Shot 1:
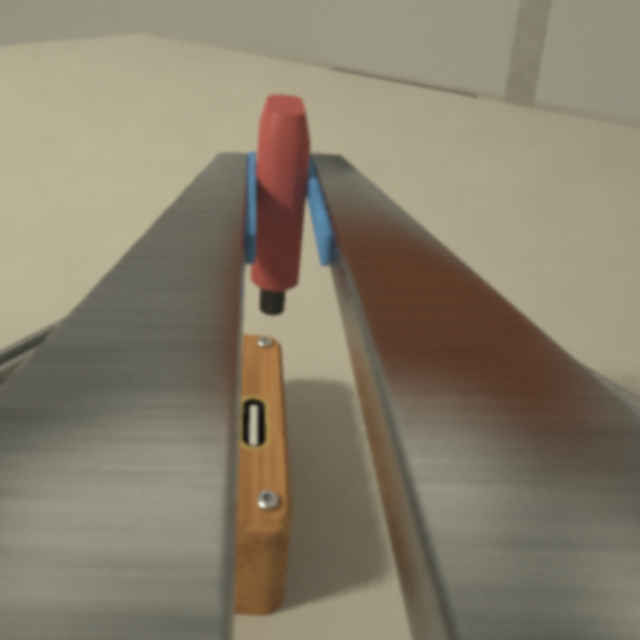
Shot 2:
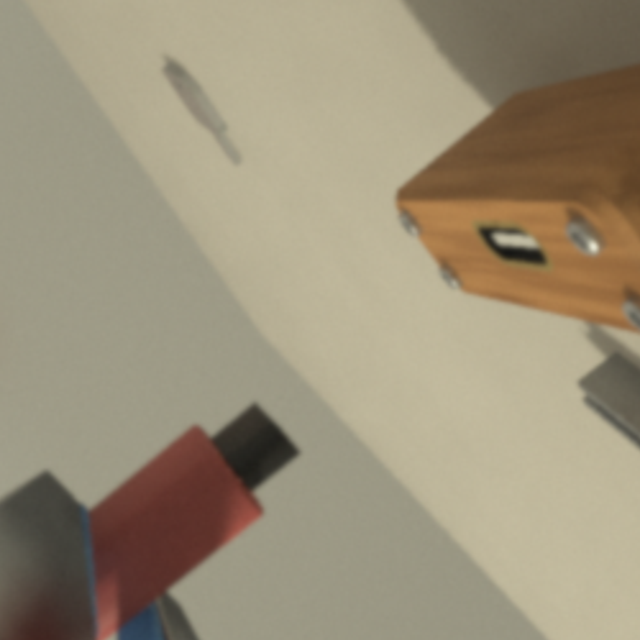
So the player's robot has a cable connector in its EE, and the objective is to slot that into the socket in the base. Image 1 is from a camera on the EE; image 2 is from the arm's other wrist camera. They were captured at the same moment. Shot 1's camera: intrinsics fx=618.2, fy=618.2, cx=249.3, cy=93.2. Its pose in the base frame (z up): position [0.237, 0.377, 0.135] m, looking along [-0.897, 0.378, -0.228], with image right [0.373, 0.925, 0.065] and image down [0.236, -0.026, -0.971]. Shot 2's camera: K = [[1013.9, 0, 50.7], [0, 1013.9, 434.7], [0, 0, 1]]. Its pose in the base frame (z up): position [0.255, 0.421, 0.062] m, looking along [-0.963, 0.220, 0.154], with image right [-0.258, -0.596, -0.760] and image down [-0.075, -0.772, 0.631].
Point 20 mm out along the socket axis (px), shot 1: [259, 350]
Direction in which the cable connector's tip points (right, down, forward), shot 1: [-0.06, 0.97, 0.23]
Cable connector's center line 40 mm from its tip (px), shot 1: [284, 126]
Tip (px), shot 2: [277, 426]
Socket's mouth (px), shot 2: [510, 244]
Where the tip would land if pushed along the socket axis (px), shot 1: [260, 432]
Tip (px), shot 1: [271, 296]
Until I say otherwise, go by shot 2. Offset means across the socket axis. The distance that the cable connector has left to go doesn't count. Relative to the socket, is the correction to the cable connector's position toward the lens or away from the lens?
Away from the lens
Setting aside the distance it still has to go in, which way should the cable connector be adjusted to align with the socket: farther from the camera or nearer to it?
Farther
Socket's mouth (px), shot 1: [253, 421]
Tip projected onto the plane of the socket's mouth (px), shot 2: [515, 236]
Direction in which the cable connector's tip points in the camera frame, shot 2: [0.76, -0.64, -0.15]
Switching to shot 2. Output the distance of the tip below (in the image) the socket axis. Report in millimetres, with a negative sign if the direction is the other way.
-0.4
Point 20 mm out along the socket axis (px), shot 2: [381, 348]
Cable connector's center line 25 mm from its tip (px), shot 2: [126, 548]
